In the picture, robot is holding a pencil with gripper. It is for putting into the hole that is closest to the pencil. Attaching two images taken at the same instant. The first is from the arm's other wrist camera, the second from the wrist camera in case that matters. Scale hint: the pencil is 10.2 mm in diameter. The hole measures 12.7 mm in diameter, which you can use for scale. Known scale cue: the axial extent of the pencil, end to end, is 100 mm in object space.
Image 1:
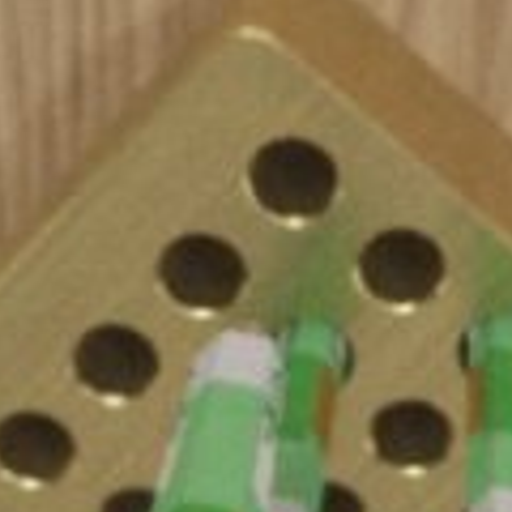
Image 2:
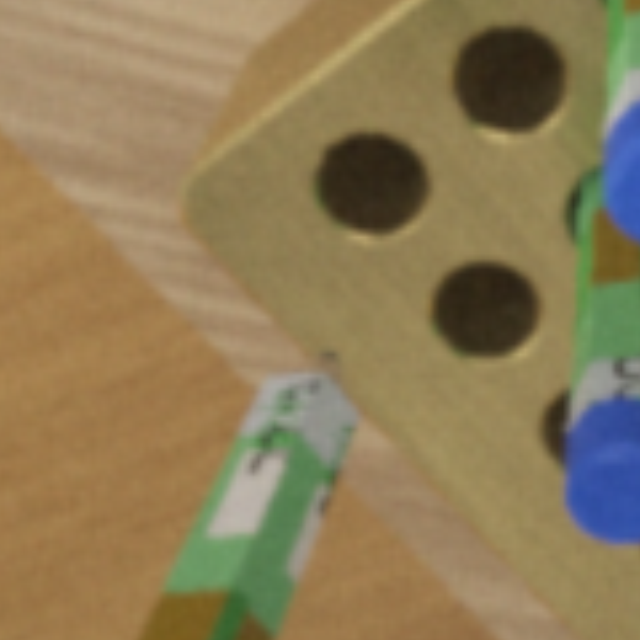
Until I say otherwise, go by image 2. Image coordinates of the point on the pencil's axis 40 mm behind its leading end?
[233, 583]
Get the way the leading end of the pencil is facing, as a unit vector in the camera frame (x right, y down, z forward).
[0.08, -0.36, 0.93]
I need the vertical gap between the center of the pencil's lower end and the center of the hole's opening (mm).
39.0 mm
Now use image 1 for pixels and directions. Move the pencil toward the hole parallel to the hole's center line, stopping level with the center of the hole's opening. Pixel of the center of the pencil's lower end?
[290, 186]
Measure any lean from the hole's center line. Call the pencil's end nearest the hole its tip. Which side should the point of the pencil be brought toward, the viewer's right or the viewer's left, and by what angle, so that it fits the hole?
The viewer's right, 2°
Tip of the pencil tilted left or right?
Left
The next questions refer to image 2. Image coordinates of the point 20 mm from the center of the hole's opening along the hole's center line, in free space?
[348, 264]
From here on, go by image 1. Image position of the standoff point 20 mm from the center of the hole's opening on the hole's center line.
[275, 242]
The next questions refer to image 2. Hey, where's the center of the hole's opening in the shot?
[372, 187]
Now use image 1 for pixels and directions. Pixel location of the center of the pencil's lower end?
[251, 318]
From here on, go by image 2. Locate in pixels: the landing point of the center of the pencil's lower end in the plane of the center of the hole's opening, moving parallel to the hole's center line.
[379, 192]
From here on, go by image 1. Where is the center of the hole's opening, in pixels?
[293, 180]
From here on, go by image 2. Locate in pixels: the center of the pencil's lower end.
[331, 356]
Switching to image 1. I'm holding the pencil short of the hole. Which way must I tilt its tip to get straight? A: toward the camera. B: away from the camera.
A
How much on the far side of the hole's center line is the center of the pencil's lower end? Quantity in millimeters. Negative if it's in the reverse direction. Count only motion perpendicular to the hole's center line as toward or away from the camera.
1.0
